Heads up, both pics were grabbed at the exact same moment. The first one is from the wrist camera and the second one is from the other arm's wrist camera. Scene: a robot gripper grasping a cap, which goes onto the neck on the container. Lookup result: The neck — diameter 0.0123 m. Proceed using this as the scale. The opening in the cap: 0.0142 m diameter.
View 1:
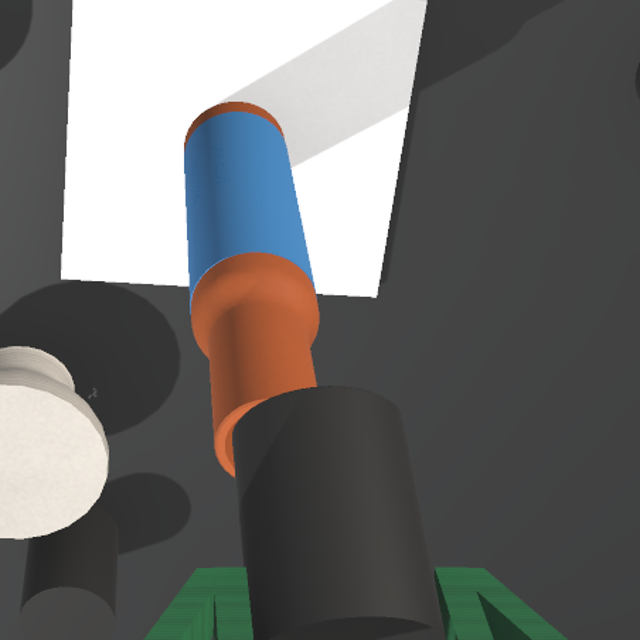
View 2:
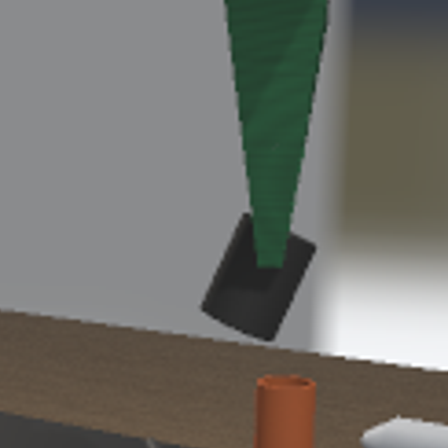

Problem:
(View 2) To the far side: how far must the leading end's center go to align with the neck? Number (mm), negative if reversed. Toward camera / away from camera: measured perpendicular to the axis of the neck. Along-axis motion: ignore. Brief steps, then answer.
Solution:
View 2: leading end at [236, 324], neck at [286, 382]
View 1: leading end at [317, 429], neck at [270, 444]
Let g be the gap along the axis, d the offset away from view 2's camera, and s the offset to the right in view 2
s ≈ -10.8 mm
In view 2 it looks 11.3 mm out along the axis: 0.98 g + 0.21 d = 11.3
In view 1 it looks 4.8 mm across the axis (right is positive): 1.0 d - 0.09 s = 4.8
Solving: g = 10.7 mm, d = 3.8 mm
Answer: -3.8
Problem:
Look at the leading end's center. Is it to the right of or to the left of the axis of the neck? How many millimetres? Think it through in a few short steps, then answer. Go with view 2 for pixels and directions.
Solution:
Leading end at [236, 324], neck at [286, 382]
Gap along the axis ≈ 10.8 mm
Pushed straight on, it lands at [234, 375]
Its miss has a component of 52.1 px left
Scale that way ≈ 4.81 px/mm
Offset = 52.1 / 4.81 = 10.8 mm
Answer: left, 10.8 mm
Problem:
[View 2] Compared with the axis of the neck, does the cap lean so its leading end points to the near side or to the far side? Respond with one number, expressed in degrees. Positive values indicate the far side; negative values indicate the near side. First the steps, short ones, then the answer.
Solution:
If it were straight, the cap would be seen about 81° from end-on
It's seen about 82° from end-on
Its back end leans 82 - 81 = 1° to the far side, so its leading end points to the near side
Answer: -1
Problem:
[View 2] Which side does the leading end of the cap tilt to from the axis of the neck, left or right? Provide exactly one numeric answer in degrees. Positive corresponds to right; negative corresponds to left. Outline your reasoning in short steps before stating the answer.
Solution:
Leading end at [236, 324]
10 mm back along its center line: [256, 281]
If it were straight, that would be at [238, 277]
The difference has a component of 18.3 px right
At about 4.8 px/mm, that's 18.3 / 4.8 = 3.8 mm
Its back end leans asin(3.8 / 10) = 22° that way, so its leading end points left
Answer: -22
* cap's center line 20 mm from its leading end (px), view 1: [345, 631]
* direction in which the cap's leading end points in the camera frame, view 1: [-0.04, -0.75, 0.66]
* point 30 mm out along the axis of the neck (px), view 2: [292, 237]
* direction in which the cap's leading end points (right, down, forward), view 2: [-0.42, 0.91, 0.05]
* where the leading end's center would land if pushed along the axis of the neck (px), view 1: [305, 363]
